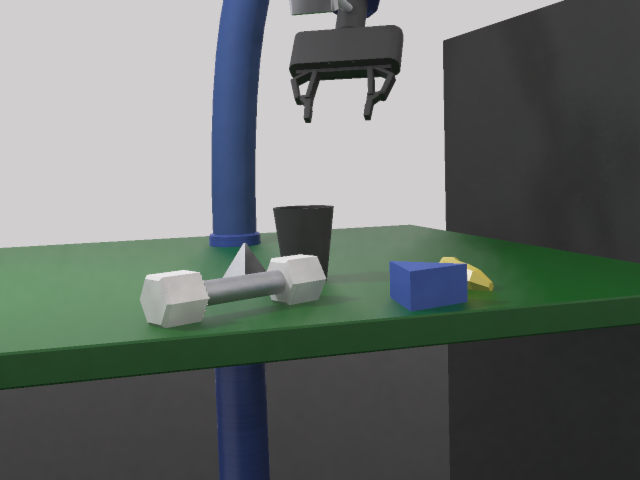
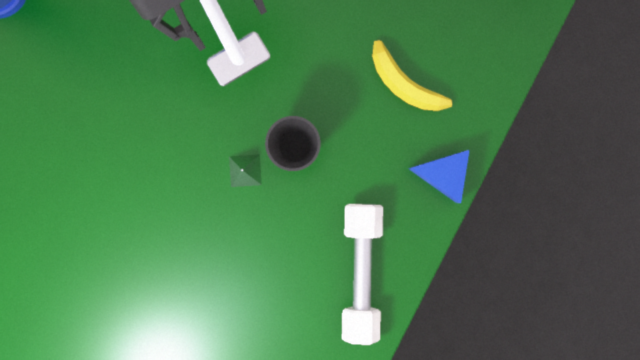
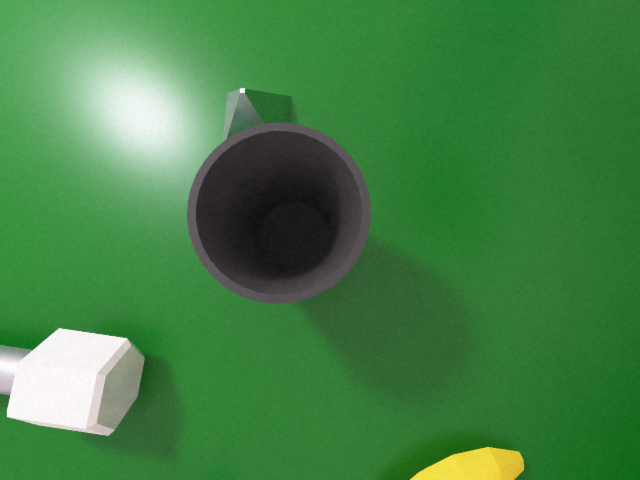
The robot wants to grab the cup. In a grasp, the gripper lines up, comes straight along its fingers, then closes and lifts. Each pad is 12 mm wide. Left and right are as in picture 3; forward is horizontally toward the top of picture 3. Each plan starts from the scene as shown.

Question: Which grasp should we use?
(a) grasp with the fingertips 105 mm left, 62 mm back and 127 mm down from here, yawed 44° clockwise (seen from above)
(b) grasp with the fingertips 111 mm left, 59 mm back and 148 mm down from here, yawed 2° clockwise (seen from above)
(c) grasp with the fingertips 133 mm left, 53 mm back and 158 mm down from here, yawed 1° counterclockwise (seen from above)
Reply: (c)

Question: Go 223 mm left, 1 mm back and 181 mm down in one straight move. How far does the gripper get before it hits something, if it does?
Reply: About 223 mm

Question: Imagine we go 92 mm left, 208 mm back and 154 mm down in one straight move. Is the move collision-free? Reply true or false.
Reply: true

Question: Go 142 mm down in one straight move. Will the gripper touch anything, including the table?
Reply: No

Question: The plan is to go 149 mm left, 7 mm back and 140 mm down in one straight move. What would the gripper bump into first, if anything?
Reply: The cup
